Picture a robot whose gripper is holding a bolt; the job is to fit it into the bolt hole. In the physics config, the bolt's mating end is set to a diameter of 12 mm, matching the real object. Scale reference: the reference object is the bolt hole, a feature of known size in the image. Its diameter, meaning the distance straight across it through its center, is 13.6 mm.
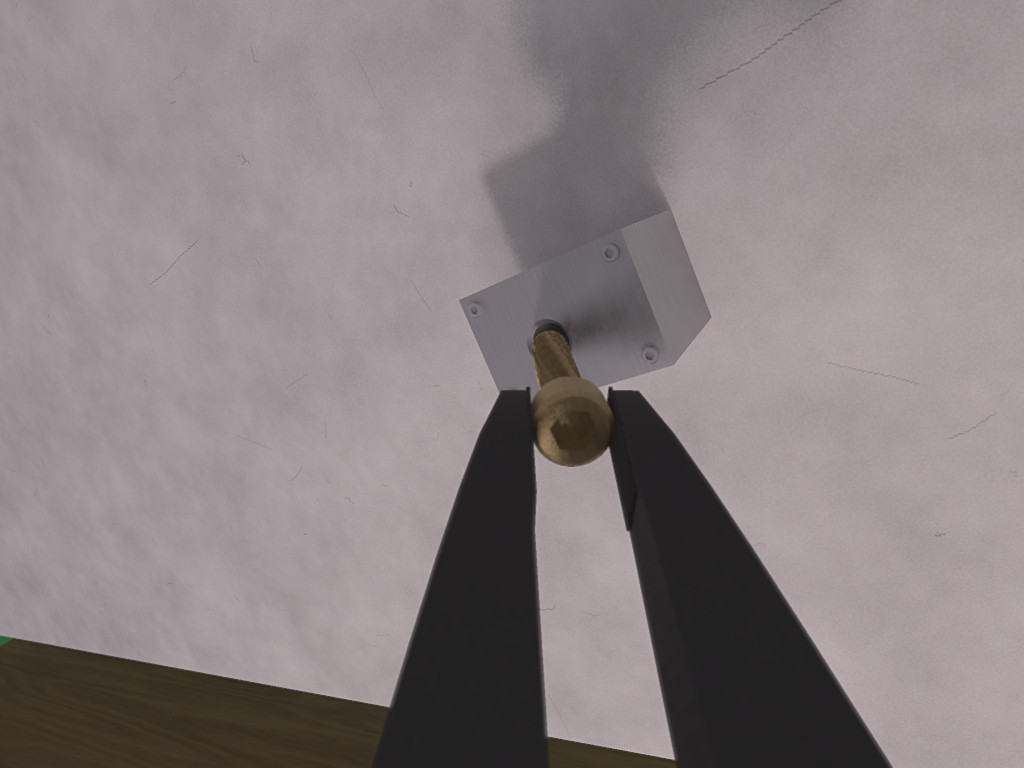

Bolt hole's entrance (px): x=549, y=343
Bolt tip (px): x=549, y=347
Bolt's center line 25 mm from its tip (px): x=555, y=368
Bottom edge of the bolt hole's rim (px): x=548, y=361
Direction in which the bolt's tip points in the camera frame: [-0.02, -0.31, 0.95]
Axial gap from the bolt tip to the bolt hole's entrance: 7 mm
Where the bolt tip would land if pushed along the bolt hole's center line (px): x=558, y=341
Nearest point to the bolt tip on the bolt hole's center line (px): x=540, y=349
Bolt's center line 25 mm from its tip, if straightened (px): x=515, y=370
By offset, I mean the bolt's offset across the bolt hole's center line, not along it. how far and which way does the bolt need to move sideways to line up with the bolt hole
3 mm left
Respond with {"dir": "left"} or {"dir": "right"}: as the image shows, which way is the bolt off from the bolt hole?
{"dir": "right"}
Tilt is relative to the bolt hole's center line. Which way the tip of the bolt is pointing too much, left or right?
It points too much to the left.
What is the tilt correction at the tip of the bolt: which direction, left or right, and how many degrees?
Right, 27.7°
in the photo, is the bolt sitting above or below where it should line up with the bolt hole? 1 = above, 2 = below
1
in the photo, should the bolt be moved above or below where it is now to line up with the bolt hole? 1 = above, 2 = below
2
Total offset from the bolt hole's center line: 3 mm
